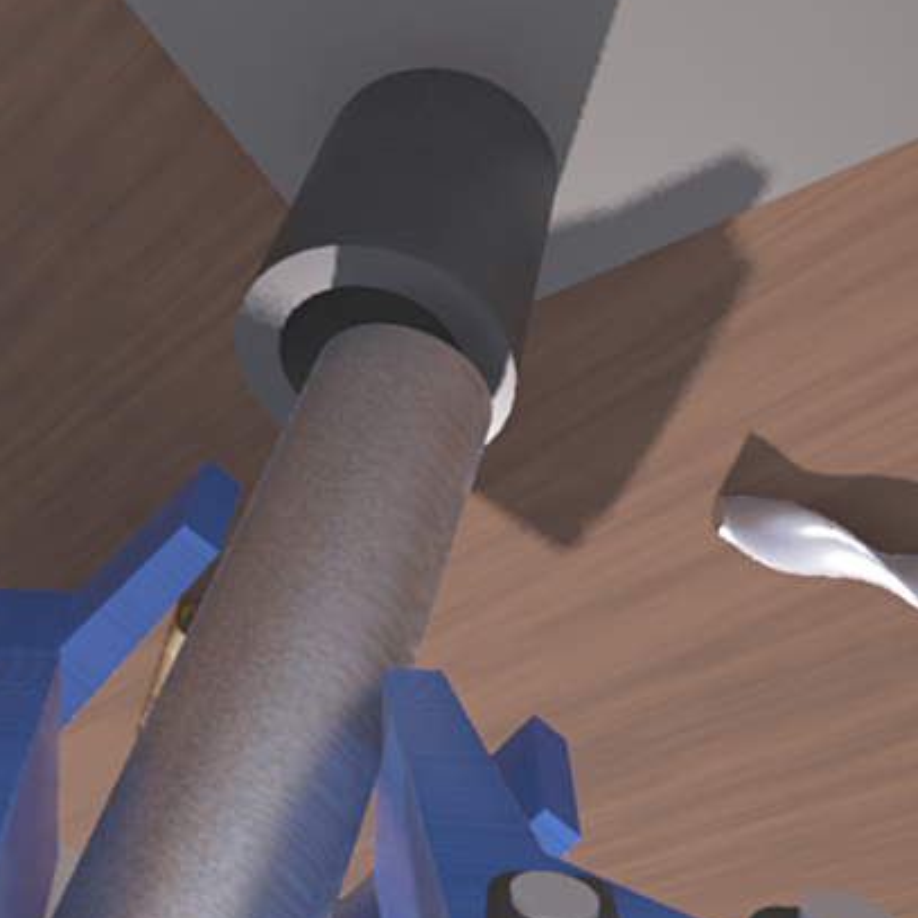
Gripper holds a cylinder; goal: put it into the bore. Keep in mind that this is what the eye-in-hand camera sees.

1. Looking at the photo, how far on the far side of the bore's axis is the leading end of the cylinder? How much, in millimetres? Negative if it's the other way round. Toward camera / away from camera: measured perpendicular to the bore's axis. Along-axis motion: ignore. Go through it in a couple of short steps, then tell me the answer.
Tip at (402, 393), bore at (369, 363)
Gap along the axis ≈ 2.6 mm
Pushed straight in, it lands at (407, 377)
Its miss has a component of 1.2 px to the far side
Scale that way ≈ 7.27 px/mm
Offset = 1.2 / 7.27 = 0.2 mm
Answer: 0.2

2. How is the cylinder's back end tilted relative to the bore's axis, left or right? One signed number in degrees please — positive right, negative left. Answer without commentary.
-3

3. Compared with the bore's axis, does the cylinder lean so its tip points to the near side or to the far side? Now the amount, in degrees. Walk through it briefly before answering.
If it were straight, the cylinder would be seen about 41° from end-on
It's seen about 47° from end-on
Its back end leans 47 - 41 = 6° to the far side, so its tip points to the near side
Answer: 6° to the near side
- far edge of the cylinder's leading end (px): (383, 448)
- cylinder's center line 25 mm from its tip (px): (327, 580)
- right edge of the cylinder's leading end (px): (490, 427)
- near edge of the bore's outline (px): (392, 291)
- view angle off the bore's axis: 40°
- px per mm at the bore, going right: 9.7
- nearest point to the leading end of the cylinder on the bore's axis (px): (364, 378)
